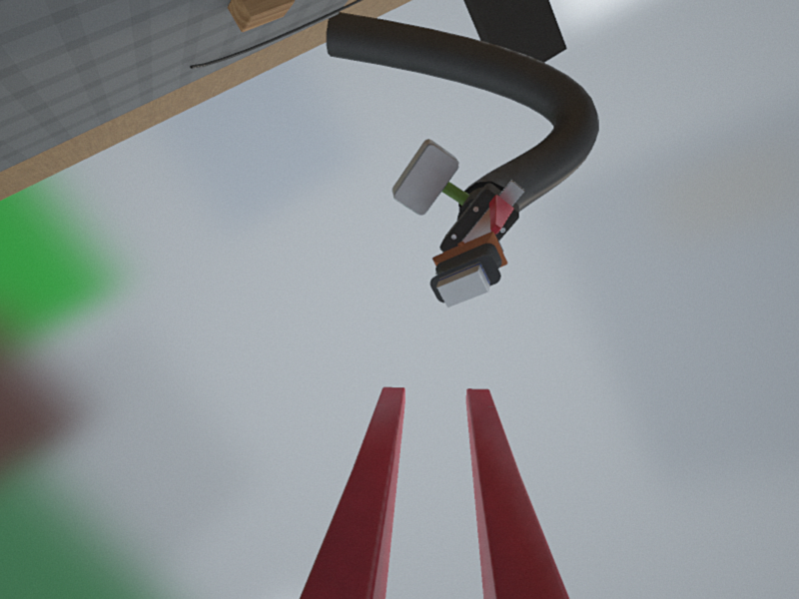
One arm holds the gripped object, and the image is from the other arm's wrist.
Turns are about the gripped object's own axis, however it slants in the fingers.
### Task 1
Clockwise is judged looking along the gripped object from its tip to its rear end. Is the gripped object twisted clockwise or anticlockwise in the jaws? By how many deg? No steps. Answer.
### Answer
27 deg clockwise
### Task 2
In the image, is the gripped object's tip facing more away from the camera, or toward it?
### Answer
toward
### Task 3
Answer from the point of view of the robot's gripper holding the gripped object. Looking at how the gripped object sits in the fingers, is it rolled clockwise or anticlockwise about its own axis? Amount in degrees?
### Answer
27 deg anticlockwise
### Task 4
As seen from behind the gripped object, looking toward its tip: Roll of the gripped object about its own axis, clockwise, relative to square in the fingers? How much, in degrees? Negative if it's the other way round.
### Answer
-27
